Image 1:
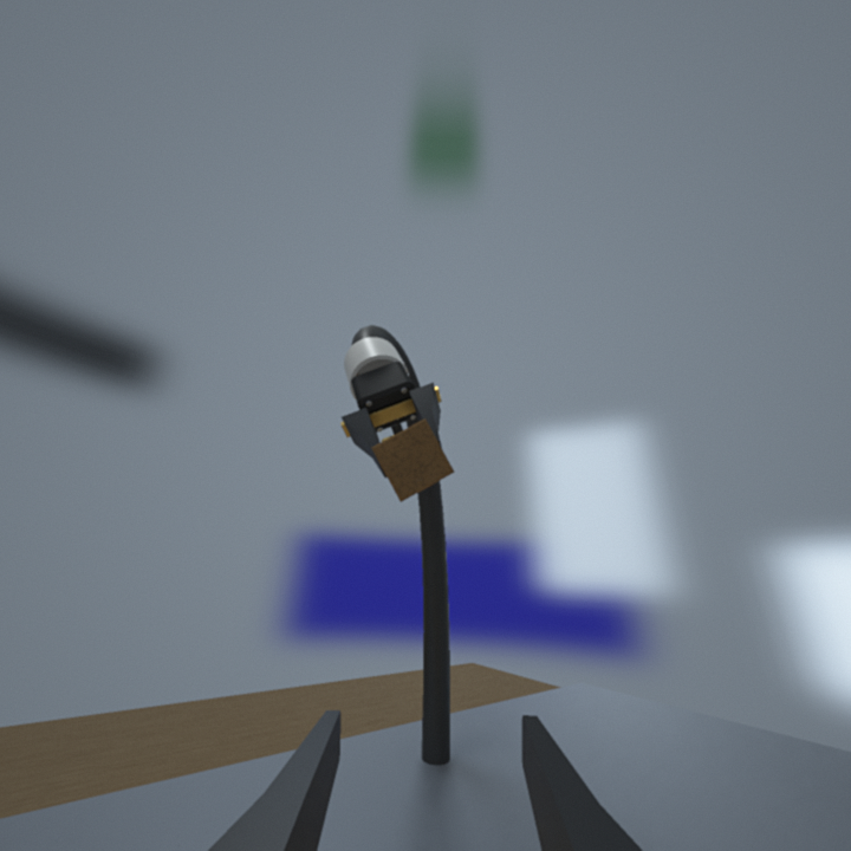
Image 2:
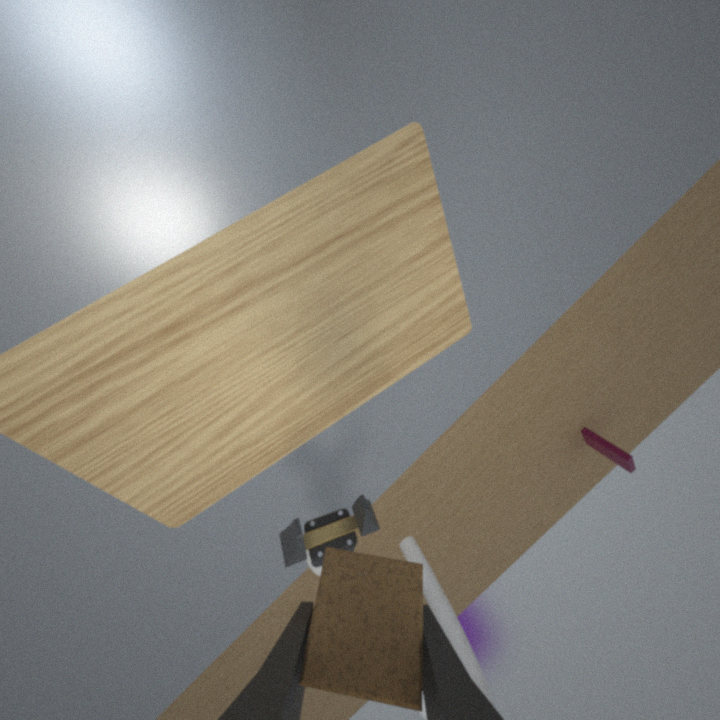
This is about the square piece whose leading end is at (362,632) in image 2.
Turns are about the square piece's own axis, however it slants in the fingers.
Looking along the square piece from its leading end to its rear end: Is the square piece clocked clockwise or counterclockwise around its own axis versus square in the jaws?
counterclockwise
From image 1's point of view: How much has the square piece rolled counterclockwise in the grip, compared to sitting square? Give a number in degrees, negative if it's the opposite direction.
7
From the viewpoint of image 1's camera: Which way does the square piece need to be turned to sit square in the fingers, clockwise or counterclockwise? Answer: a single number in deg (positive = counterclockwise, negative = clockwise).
-7
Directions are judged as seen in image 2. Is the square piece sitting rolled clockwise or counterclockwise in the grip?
clockwise
